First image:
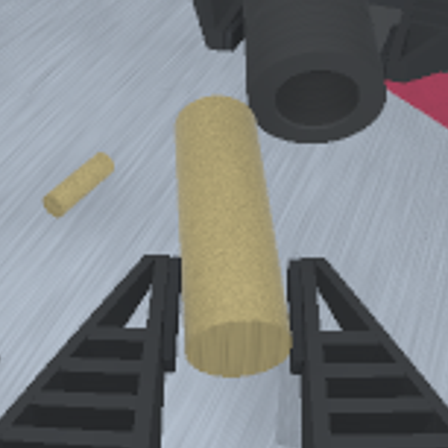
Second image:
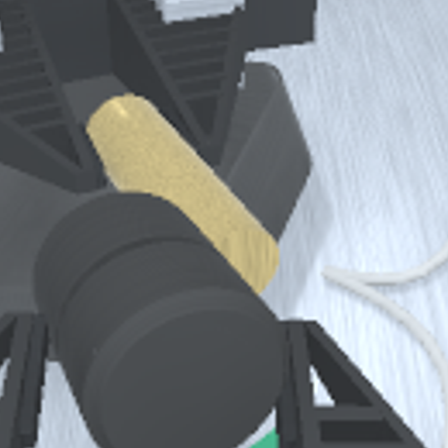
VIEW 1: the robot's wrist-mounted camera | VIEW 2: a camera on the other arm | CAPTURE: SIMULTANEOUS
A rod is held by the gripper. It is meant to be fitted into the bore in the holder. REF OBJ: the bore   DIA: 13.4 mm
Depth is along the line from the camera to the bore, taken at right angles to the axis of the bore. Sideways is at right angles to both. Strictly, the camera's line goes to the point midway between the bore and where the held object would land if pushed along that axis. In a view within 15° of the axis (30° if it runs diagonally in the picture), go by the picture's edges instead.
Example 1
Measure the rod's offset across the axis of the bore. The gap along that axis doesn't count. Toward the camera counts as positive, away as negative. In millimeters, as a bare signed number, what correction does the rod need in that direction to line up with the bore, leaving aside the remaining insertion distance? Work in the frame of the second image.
11.6
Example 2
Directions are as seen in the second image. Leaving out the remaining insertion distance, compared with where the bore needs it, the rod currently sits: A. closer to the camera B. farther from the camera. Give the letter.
B
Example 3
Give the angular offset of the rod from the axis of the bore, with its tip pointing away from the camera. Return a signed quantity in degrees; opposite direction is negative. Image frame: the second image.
11
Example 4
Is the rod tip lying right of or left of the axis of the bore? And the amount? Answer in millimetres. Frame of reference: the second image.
right, 12.1 mm
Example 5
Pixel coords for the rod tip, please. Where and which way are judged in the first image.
(215, 127)
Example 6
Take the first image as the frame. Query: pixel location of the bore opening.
(317, 101)
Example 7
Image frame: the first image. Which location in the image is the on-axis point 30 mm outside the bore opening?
(335, 270)
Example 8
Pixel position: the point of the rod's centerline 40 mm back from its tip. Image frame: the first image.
(237, 340)
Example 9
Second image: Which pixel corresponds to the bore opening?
(120, 274)
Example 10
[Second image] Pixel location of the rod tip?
(236, 271)
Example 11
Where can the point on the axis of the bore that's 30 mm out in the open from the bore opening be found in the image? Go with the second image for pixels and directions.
(65, 187)
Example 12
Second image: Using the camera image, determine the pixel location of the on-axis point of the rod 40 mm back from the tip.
(125, 134)
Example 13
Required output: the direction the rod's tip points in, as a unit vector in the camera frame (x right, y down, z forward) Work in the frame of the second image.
[0.40, 0.62, -0.68]
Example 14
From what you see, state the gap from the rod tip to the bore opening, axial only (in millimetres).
1.5 mm
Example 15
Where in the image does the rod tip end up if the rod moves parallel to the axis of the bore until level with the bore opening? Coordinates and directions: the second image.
(240, 276)
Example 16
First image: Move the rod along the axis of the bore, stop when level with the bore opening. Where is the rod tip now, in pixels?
(215, 120)
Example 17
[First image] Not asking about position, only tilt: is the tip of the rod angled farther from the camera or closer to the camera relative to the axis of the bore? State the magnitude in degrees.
farther, 10 deg
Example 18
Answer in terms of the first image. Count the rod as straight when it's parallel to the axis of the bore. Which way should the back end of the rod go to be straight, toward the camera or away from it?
Away from the camera, by 10°.
